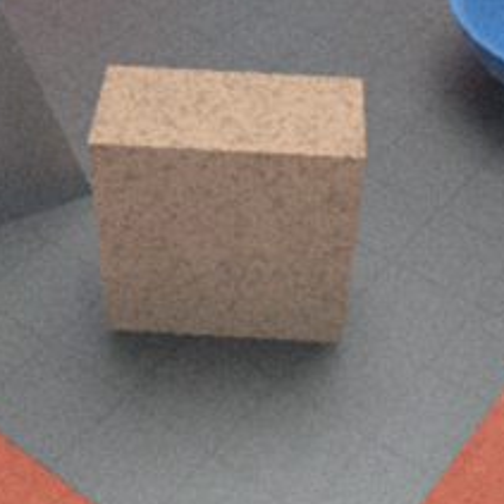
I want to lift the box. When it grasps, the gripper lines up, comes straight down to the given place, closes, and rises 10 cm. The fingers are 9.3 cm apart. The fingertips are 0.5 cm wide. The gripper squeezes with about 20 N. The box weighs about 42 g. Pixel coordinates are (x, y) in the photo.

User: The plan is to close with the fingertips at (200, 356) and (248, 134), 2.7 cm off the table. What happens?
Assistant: It's held firmly, and lifts cleanly.
